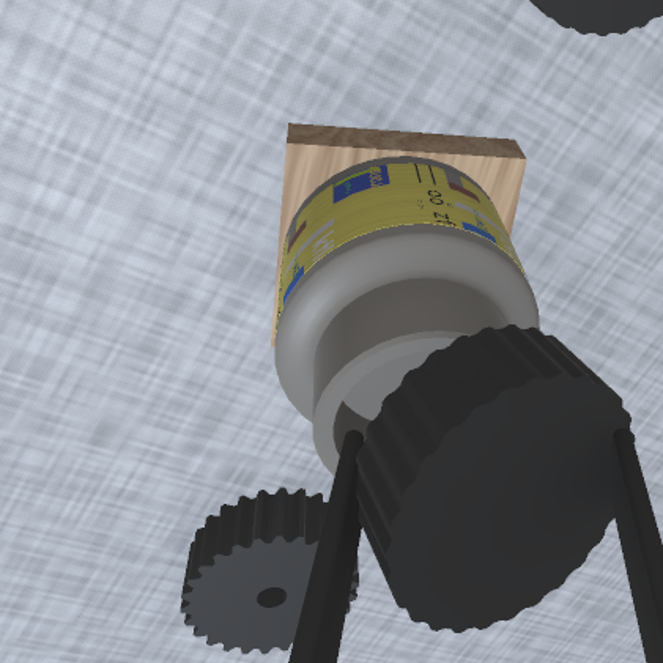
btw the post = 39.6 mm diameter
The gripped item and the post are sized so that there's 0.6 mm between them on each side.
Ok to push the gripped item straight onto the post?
Not yet. Tilt the gripped item's back end 17.5° left and 3.4° away from the camera, pivoting on its leading end. Shift the gripped item 8.2 mm left and 0.7 mm away from the camera. Then guide it straight on.
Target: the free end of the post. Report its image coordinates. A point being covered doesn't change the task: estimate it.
(424, 422)
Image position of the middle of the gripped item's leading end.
(477, 443)
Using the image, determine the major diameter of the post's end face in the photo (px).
213 px
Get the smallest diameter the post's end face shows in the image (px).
156 px
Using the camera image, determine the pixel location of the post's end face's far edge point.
(441, 494)
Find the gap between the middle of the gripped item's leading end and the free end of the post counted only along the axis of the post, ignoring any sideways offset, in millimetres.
7.8 mm
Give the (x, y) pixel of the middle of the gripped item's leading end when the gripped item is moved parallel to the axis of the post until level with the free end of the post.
(468, 408)
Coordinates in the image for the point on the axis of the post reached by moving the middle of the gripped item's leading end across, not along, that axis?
(430, 459)
